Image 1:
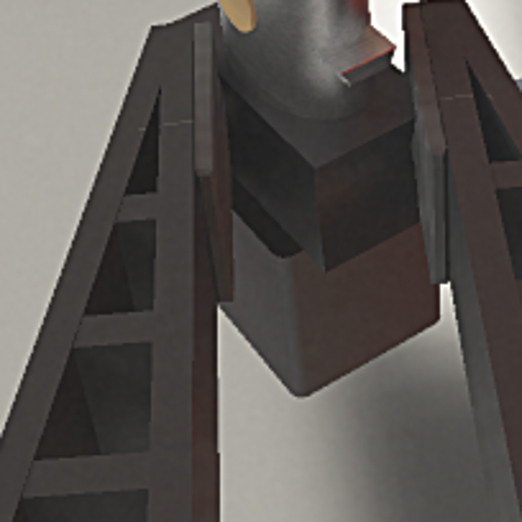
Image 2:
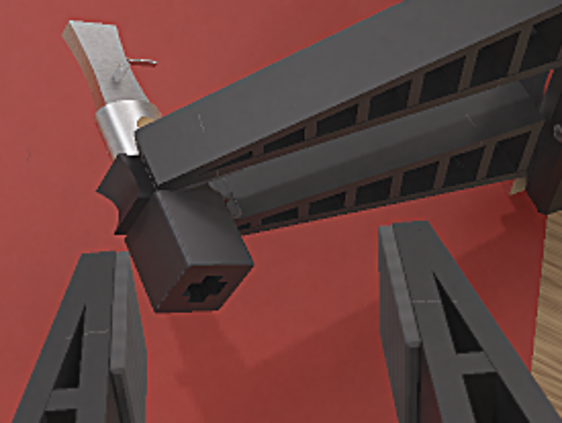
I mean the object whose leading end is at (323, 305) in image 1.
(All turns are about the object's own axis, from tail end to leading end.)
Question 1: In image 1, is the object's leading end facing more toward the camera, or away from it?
away
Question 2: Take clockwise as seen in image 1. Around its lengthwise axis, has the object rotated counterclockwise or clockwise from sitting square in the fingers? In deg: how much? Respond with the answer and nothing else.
30.2° counterclockwise
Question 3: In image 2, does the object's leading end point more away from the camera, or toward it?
toward
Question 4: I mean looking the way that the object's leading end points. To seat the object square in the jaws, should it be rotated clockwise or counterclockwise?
clockwise
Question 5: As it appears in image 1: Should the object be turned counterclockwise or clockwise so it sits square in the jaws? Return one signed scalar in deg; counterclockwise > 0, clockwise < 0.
-30.2
